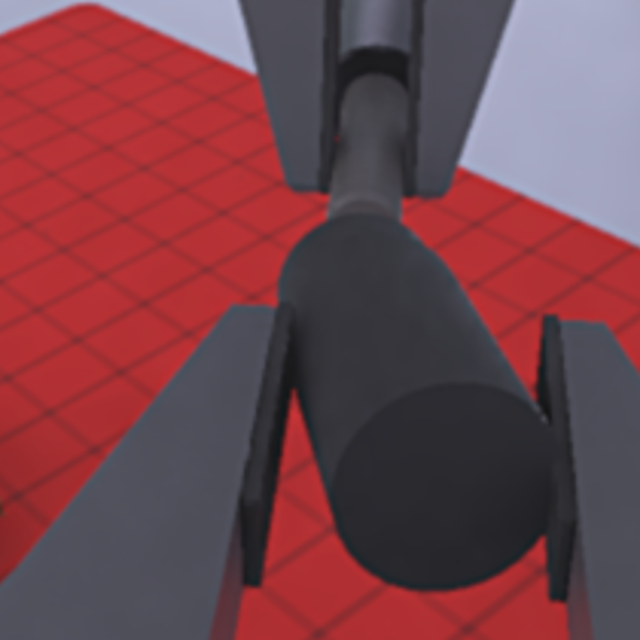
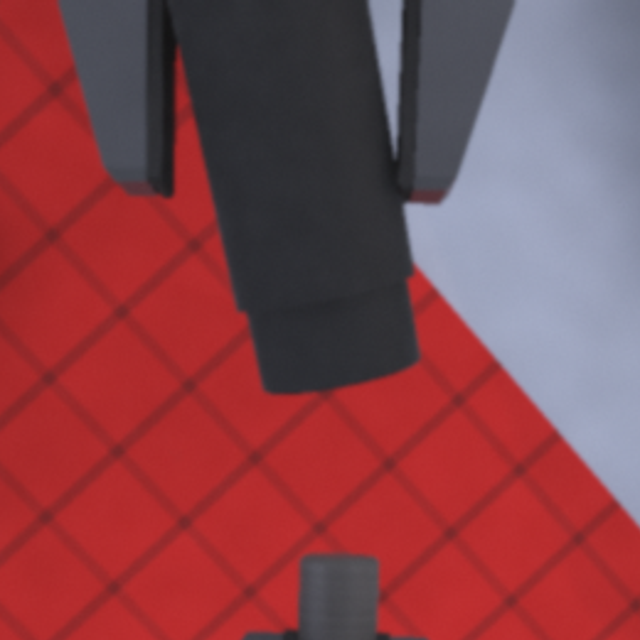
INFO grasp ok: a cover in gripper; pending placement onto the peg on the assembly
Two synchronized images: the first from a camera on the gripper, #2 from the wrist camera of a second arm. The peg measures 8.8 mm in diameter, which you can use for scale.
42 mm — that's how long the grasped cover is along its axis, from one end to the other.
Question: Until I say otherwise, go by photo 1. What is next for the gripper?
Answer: Swing the cover's back end 12 degrees to the left and 14 degrees away from the viewer, pivoting on its leading end. Move the cover 4.9 mm away from the viewer. Then guide it straight on.
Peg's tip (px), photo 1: (362,228)
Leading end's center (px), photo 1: (356,288)
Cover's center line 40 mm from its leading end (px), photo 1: (443,479)
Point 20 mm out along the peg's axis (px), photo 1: (351,330)
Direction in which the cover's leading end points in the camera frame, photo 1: [-0.20, -0.36, 0.91]
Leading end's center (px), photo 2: (341,375)
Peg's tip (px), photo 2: (339,555)
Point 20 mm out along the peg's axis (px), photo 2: (346,370)
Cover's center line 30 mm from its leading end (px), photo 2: (281,66)
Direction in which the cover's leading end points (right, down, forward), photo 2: [0.20, 0.93, 0.32]
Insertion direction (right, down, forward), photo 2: [-0.03, 0.99, 0.11]
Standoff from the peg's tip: 19.2 mm
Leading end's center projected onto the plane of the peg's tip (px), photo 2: (335,559)
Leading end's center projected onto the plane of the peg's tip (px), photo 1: (367,192)
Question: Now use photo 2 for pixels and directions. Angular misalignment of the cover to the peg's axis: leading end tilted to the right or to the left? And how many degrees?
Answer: Right, 13 degrees
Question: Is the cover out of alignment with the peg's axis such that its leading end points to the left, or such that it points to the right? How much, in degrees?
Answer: Right, 13 degrees
